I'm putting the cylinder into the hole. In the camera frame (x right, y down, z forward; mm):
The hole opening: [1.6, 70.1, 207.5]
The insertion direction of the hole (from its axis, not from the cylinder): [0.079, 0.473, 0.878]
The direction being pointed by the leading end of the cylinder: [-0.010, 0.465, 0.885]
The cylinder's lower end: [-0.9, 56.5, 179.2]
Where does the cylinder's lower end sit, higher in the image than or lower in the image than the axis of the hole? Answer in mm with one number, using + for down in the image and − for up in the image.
1.5
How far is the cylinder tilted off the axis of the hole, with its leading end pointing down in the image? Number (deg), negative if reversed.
-1
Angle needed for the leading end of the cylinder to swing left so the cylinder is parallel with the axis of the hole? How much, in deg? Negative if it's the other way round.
-5
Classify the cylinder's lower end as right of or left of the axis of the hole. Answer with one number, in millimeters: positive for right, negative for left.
-0.1
